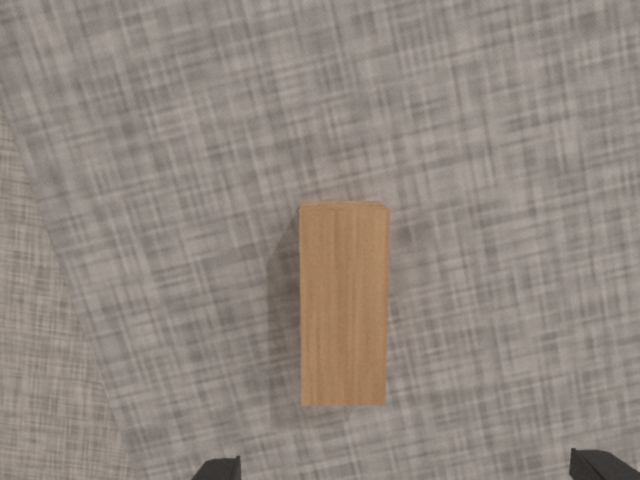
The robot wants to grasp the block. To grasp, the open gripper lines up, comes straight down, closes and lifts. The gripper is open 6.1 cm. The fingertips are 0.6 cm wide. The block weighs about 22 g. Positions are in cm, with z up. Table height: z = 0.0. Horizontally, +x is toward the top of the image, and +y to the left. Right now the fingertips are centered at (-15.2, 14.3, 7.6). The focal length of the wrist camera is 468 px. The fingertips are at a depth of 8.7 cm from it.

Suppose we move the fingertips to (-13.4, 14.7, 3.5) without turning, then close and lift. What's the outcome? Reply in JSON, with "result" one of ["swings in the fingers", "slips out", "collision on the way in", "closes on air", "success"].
{"result": "closes on air"}

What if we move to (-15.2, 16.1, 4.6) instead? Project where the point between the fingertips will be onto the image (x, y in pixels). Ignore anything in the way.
(310, 385)

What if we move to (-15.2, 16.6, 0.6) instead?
(296, 325)

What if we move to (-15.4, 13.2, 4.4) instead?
(425, 385)

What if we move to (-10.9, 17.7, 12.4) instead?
(54, 357)

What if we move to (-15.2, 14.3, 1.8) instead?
(370, 339)
